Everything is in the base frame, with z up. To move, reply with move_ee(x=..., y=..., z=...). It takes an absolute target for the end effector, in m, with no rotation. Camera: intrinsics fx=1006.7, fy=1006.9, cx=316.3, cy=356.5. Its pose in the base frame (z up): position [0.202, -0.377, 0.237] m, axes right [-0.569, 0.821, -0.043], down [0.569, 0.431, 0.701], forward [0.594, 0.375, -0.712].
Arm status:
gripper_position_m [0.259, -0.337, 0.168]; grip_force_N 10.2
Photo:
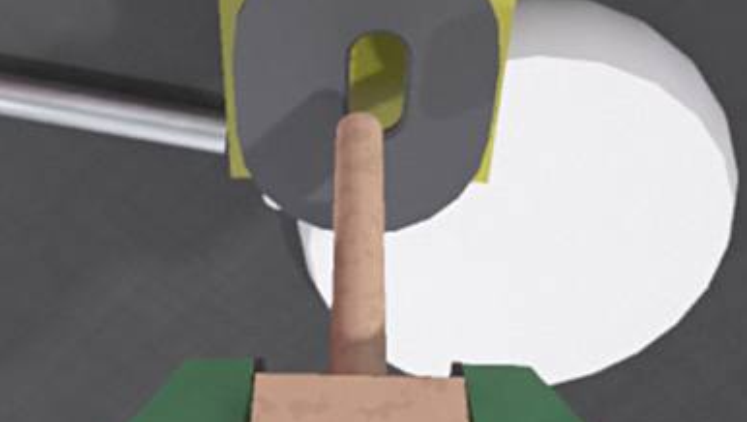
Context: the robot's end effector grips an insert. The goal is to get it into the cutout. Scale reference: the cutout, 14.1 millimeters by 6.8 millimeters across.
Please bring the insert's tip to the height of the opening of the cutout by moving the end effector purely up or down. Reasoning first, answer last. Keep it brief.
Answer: Now at [0.259, -0.337, 0.168]
Move by [0.000, 0.000, -0.011]
x: 0.259 + 0.000 = 0.259
y: -0.337 + 0.000 = -0.337
z: 0.168 - 0.011 = 0.157
Final answer: move_ee(x=0.259, y=-0.337, z=0.157)
